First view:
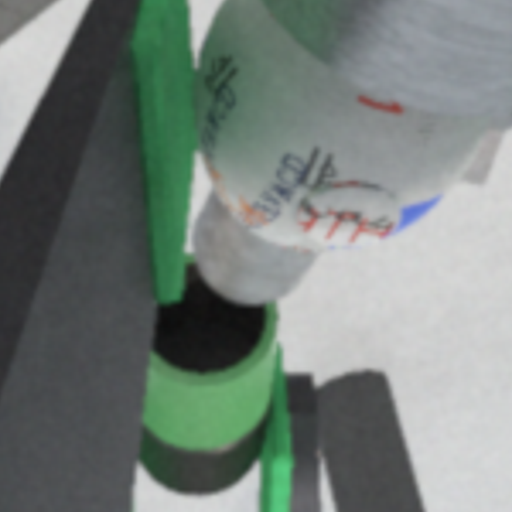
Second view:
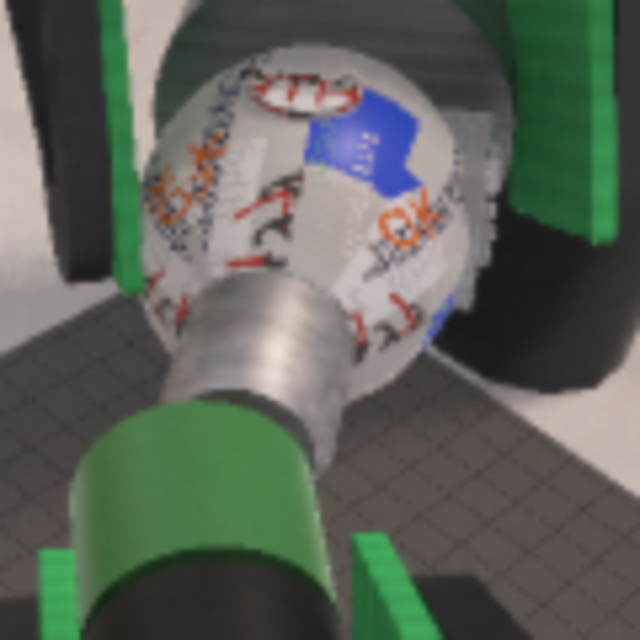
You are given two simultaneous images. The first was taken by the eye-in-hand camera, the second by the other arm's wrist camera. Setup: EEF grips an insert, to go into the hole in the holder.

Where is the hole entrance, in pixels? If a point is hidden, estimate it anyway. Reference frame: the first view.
[204, 315]
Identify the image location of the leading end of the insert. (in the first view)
[244, 257]
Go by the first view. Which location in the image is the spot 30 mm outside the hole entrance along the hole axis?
[211, 139]
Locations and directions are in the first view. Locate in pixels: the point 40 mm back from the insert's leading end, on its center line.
[390, 3]
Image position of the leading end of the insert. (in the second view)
[239, 450]
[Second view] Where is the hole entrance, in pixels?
[191, 497]
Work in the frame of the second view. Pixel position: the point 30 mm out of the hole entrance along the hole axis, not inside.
[159, 246]
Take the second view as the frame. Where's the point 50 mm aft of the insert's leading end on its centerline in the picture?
[338, 97]
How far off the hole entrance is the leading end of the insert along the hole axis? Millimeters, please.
7 mm
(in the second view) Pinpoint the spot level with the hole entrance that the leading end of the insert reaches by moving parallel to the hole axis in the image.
[250, 521]
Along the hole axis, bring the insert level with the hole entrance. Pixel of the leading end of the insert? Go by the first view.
[241, 296]
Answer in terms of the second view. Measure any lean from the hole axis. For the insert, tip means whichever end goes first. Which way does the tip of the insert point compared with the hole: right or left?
Left
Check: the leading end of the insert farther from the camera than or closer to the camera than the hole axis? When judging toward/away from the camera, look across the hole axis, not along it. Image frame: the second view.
Farther
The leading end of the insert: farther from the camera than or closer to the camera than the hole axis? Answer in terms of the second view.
Farther
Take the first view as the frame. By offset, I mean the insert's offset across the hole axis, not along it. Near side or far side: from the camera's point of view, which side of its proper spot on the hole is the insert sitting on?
Far side
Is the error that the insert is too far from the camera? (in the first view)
Yes
